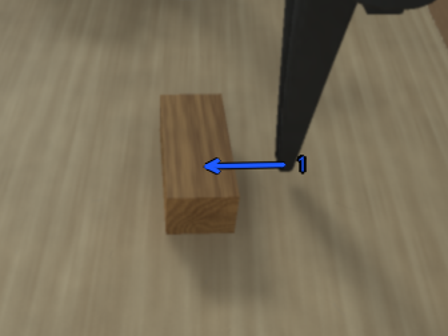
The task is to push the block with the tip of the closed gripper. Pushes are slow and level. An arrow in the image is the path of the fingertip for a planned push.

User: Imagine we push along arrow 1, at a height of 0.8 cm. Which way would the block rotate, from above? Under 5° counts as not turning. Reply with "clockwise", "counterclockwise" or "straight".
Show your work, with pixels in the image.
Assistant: The push goes from (283, 164) to (207, 166).
In the image, it goes mostly left.
The center of mass is at (195, 160). Projected to the push's height, it's at (194, 166).
The push's line passes through the center of mass.
Pushing left, through the center of mass, slides it with almost no turn.
Answer: straight
